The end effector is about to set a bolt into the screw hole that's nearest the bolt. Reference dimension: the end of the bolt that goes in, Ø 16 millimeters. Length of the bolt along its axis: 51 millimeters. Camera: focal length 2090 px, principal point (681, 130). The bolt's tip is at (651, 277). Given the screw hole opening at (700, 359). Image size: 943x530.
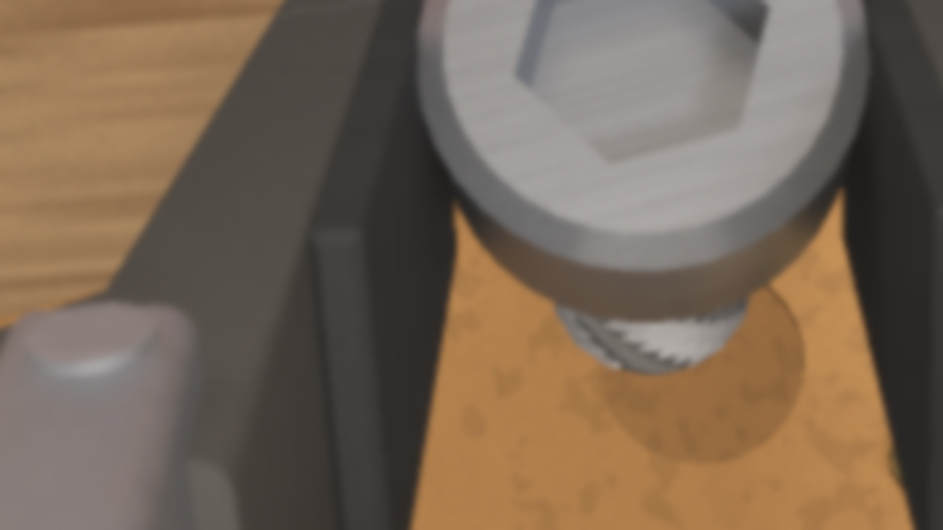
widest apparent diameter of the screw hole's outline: 208 px
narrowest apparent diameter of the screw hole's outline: 203 px
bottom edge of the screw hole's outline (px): (701, 463)
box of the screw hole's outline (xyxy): [597, 259, 804, 463]
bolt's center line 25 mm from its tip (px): (648, 182)
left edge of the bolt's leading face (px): (558, 277)
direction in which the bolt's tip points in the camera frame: [0.00, 0.32, 0.95]
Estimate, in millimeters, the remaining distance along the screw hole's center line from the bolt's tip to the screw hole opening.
Hard to tell from nearly end-on: probably 4 to 22 mm. A side view would settle it.
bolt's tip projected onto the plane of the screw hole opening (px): (652, 302)
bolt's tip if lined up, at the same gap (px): (702, 337)
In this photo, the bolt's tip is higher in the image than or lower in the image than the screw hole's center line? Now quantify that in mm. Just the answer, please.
higher, 4.7 mm
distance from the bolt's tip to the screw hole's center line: 6.1 mm
